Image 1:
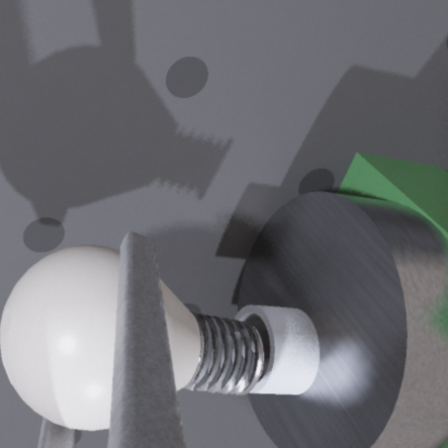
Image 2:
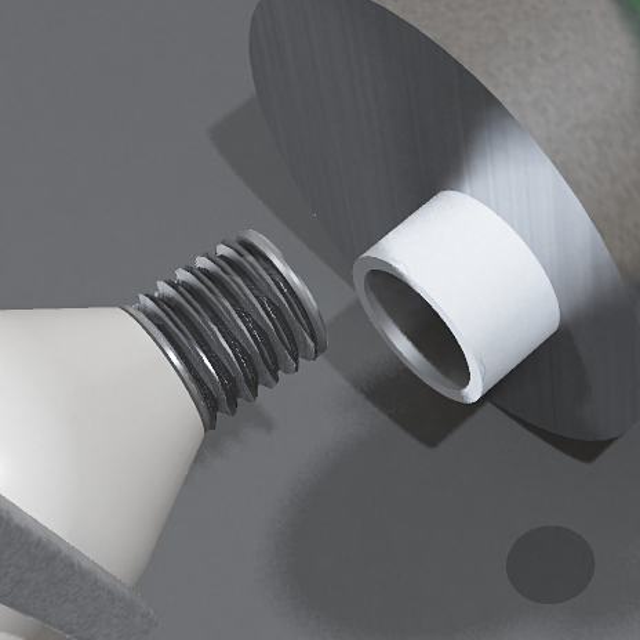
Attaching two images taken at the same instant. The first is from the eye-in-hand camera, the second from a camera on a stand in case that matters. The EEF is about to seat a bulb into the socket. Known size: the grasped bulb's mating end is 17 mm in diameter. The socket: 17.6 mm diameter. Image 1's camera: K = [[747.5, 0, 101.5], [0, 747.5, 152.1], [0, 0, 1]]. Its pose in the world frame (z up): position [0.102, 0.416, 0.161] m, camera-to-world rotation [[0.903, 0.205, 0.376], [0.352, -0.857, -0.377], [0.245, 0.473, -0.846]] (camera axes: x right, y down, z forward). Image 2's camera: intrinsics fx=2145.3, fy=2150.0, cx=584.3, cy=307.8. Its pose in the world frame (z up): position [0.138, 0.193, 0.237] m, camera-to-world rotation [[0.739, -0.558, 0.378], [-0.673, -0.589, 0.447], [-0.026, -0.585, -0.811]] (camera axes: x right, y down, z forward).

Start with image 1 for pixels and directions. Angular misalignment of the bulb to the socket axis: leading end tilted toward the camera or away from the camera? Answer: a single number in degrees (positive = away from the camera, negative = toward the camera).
4.1

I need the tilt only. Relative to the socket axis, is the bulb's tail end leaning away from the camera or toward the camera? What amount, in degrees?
toward, 4.1°

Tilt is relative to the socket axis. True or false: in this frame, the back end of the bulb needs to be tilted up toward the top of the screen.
False

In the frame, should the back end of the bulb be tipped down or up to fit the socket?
down

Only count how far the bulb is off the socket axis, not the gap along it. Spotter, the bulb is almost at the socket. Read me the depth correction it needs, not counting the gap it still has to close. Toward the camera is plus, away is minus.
-14.4 mm
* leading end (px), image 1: (242, 358)
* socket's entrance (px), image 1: (250, 348)
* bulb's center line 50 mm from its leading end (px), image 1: (40, 326)
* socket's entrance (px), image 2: (416, 330)
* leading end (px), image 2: (285, 289)
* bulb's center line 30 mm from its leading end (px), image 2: (55, 441)
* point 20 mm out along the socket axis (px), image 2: (288, 438)
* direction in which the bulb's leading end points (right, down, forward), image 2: [0.76, -0.54, 0.36]
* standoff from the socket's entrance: 11.3 mm
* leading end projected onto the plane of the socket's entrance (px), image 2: (359, 229)
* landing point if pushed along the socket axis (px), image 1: (284, 360)

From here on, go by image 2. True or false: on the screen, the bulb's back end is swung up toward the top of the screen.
True

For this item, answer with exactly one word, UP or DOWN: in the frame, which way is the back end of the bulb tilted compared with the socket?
UP

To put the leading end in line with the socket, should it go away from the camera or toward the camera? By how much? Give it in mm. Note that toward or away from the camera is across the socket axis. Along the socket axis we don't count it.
away, 6.7 mm

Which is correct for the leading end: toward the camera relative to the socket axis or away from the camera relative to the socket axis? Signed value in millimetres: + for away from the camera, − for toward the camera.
-6.7
